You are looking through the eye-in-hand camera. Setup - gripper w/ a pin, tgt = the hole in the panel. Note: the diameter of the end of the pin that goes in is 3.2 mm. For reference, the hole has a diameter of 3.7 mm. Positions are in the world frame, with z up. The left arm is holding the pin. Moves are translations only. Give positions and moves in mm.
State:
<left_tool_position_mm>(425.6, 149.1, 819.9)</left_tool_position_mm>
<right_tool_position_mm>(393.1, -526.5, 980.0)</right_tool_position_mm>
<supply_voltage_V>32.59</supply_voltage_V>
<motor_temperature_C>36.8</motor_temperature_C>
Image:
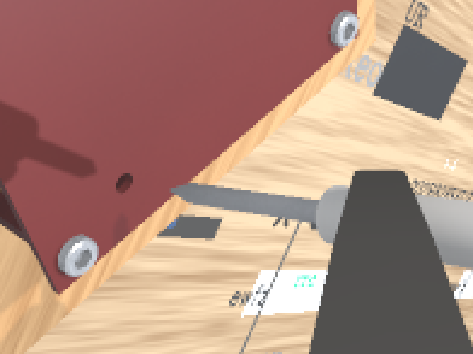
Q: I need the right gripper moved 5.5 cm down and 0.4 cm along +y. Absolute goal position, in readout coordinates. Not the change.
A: (393.1, -522.5, 925.0)
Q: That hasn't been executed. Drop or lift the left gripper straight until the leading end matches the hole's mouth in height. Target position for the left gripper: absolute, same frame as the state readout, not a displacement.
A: (425.6, 149.1, 808.2)
